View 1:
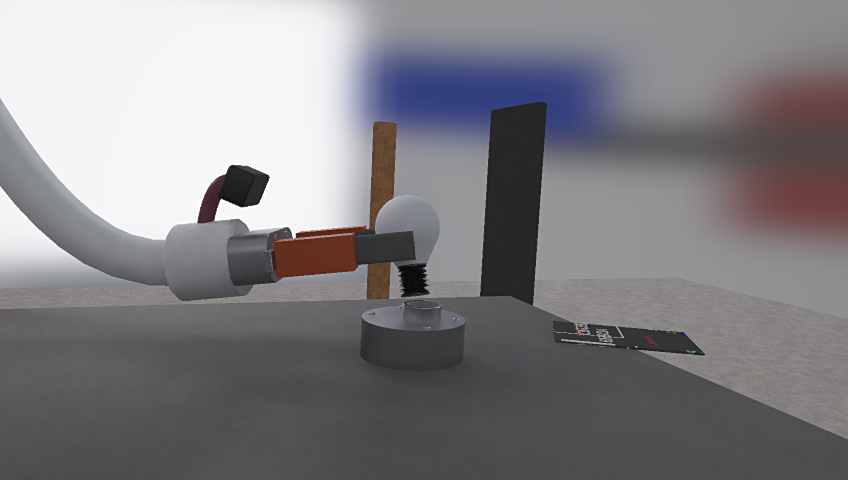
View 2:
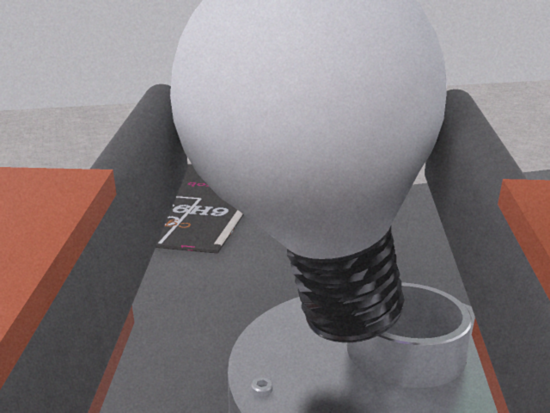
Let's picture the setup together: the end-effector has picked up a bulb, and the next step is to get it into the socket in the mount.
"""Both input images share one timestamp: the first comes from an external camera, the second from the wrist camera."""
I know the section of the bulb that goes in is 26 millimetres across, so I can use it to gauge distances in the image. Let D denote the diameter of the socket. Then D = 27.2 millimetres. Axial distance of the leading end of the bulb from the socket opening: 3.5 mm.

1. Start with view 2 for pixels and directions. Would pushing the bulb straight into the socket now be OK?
No. Tilt the bulb's tail end 12 degrees right and 12 degrees to the far side, pivoting on its leading end. Shift the bulb 14.1 mm right and 9.1 mm to the far side. Then push it straight in.
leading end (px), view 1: (415, 295)
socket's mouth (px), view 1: (422, 304)
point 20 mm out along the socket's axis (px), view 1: (423, 280)
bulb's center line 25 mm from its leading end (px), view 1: (412, 266)
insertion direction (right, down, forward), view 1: [-0.05, 0.99, 0.11]
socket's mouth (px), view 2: (409, 310)
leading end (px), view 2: (354, 309)
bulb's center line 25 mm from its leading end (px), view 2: (336, 228)
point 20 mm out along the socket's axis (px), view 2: (416, 241)
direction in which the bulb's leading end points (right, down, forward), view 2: [0.23, 0.84, 0.49]
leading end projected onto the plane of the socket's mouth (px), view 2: (353, 321)
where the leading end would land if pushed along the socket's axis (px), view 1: (415, 299)

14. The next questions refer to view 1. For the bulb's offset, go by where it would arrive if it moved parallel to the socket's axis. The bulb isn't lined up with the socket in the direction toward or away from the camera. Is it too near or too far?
Too far
